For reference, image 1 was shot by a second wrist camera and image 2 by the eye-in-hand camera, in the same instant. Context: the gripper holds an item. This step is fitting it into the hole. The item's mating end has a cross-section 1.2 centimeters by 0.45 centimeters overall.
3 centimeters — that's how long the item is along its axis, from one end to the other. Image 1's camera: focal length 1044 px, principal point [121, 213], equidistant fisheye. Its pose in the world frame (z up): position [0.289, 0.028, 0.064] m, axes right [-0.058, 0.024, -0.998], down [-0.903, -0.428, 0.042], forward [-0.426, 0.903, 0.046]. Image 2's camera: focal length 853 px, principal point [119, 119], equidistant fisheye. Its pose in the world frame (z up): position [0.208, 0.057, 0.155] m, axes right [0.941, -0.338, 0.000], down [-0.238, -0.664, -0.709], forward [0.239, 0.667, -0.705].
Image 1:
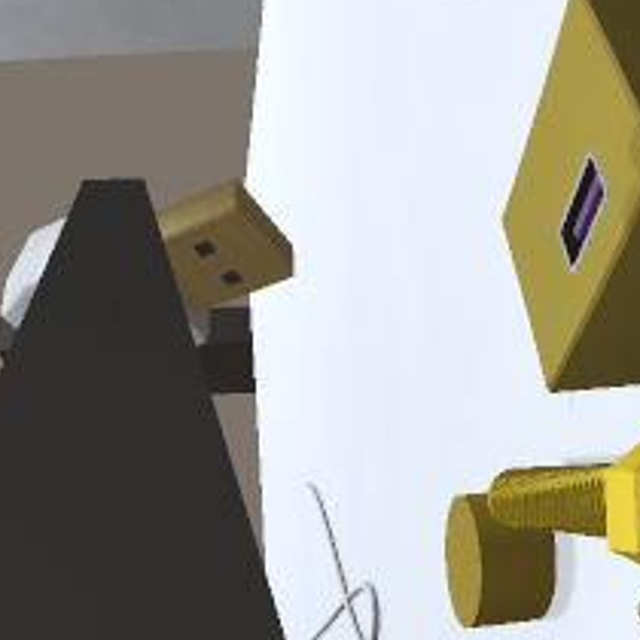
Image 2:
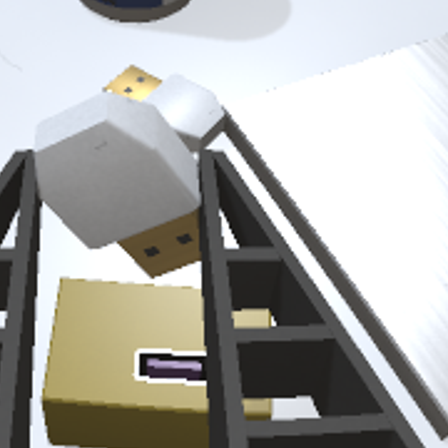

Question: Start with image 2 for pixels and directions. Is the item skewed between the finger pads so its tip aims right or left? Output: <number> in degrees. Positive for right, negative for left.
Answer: 32
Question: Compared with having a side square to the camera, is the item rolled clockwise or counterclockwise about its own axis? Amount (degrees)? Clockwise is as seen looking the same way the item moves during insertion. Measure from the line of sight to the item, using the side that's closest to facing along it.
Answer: clockwise, 29°
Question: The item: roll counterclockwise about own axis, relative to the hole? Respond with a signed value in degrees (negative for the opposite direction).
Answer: 5
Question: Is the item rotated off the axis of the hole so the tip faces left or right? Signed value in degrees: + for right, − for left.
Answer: 32
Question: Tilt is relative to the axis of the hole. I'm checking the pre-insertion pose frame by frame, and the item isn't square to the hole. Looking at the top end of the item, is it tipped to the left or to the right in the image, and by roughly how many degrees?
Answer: To the left, about 32°
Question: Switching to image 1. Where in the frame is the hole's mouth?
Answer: [581, 213]
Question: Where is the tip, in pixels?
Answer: [266, 227]
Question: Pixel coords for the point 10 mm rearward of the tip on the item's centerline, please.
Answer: [183, 261]
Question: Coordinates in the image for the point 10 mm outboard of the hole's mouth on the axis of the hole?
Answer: [494, 217]
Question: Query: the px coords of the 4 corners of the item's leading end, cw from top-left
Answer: [235, 175], [294, 244], [295, 277], [236, 208]
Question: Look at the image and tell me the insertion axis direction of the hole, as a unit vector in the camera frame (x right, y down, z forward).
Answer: [1.00, -0.04, -0.05]
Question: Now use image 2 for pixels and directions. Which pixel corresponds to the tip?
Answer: [186, 255]
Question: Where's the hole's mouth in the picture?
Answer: [174, 366]
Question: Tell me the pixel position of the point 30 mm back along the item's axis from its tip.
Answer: [71, 122]
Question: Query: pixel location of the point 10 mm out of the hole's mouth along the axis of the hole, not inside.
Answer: [177, 338]
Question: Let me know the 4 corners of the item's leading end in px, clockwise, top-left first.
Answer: [151, 257], [222, 229], [224, 253], [151, 280]
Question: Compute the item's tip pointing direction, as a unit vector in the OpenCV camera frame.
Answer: [0.53, 0.65, 0.55]
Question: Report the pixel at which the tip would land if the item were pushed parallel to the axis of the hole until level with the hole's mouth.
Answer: [174, 366]
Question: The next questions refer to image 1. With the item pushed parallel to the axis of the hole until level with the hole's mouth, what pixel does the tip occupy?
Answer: [582, 213]
